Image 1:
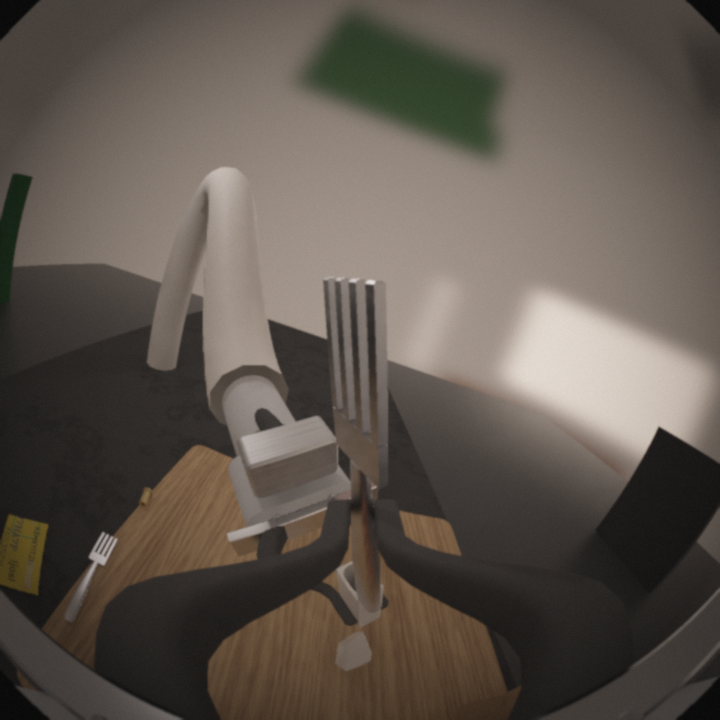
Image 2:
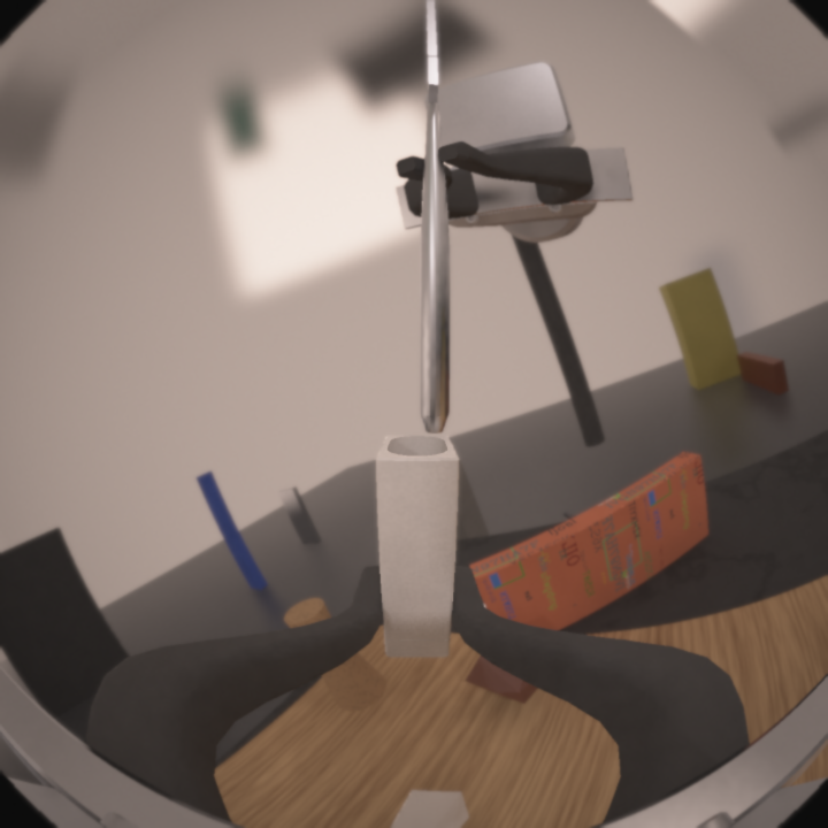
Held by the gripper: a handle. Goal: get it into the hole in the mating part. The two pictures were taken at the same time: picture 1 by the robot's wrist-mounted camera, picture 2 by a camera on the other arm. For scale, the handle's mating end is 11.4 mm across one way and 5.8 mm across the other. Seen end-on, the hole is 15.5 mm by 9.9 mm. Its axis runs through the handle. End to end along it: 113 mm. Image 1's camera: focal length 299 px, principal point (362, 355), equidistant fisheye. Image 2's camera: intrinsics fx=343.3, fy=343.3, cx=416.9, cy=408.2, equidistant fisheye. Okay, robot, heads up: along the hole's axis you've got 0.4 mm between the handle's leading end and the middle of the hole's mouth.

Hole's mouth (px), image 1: (359, 578)
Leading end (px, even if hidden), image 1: (369, 605)
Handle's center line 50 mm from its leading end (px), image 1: (363, 532)
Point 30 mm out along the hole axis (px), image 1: (357, 541)
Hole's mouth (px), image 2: (417, 444)
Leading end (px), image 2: (434, 429)
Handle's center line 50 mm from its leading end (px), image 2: (434, 194)
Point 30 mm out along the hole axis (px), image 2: (417, 269)
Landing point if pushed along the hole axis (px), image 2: (434, 431)
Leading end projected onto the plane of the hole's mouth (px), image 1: (369, 605)
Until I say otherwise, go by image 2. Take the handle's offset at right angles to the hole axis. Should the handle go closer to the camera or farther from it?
Closer
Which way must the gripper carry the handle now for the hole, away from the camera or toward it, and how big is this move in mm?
Toward the camera, 13.0 mm.
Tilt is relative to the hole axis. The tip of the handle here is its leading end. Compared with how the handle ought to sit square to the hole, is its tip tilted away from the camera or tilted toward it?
Away from the camera
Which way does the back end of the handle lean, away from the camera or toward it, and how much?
Toward the camera, 4 degrees.
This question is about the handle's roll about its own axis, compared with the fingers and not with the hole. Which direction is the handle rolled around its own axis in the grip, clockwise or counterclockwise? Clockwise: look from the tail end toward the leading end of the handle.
Counterclockwise
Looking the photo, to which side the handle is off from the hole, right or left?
Right
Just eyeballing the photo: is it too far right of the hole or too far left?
It's too far right.
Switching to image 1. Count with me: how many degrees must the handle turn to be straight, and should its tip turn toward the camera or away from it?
3 degrees, away from the camera.
